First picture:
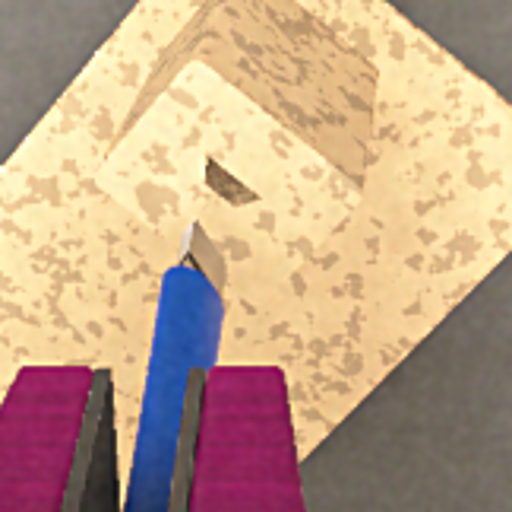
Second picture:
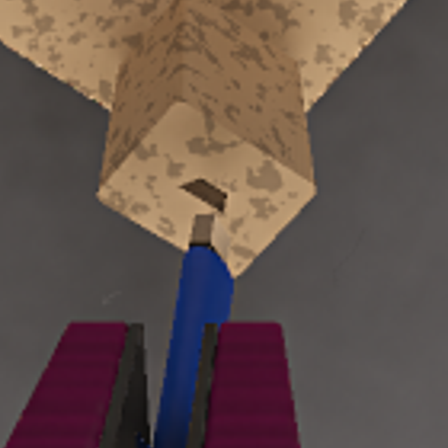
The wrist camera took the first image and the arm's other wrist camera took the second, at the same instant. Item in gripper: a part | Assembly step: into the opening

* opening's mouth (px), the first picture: x=227, y=186
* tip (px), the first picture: x=201, y=244
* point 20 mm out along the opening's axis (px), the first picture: x=183, y=315
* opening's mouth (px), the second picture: x=207, y=193
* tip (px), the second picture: x=215, y=229
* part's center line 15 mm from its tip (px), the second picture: x=200, y=327
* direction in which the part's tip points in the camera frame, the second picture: [0.00, -0.34, 0.94]
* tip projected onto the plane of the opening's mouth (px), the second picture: x=215, y=183
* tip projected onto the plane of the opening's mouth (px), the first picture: x=217, y=198

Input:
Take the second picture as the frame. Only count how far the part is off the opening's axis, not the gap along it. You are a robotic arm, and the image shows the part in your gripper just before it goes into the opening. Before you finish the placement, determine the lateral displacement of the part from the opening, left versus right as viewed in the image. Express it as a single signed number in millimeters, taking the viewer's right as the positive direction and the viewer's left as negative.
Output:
+1 mm

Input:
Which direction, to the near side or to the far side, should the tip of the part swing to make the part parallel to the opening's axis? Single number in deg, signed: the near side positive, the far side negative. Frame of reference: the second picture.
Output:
4

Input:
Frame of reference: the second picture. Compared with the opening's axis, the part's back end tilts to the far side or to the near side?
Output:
near side

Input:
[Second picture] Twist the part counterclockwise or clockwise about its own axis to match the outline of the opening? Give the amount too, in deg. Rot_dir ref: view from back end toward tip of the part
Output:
counterclockwise, 22 degrees

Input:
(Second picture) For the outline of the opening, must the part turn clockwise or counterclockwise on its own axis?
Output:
counterclockwise

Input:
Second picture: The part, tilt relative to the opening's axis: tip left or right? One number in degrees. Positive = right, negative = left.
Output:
5

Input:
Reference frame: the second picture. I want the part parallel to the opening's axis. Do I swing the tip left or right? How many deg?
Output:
left, 5 degrees

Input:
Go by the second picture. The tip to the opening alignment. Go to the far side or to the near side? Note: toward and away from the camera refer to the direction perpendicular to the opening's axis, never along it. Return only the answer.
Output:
far side

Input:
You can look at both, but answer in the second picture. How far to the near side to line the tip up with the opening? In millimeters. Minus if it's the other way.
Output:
-1
